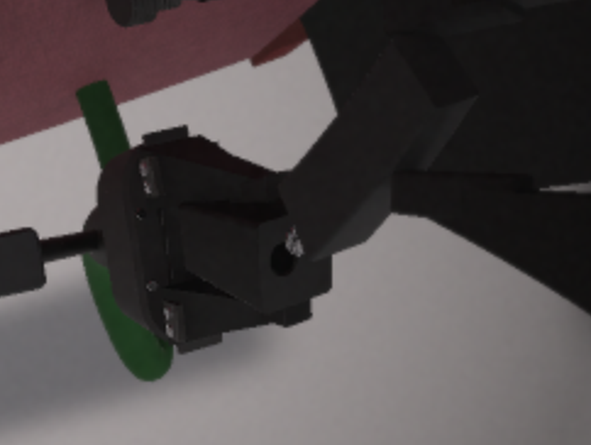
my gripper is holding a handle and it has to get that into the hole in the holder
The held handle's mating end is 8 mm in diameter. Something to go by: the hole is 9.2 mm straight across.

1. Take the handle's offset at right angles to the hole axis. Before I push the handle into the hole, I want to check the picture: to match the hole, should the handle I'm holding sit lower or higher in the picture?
lower

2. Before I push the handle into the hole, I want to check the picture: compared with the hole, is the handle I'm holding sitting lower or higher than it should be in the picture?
higher

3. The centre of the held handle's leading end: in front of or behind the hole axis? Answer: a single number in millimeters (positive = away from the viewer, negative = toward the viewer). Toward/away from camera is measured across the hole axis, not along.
-4.7

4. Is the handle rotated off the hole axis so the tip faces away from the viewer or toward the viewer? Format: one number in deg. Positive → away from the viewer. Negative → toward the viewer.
16

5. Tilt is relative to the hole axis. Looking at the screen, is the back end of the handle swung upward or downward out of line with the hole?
upward

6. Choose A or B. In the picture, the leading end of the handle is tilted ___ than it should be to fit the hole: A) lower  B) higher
A

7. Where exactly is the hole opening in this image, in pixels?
[284, 258]

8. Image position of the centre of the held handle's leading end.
[296, 242]

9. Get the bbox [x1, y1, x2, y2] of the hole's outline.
[272, 242, 296, 273]

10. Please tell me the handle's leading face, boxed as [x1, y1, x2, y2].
[285, 230, 307, 255]

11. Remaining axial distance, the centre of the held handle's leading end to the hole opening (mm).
10.6 mm

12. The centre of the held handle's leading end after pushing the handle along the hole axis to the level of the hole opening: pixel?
[277, 237]
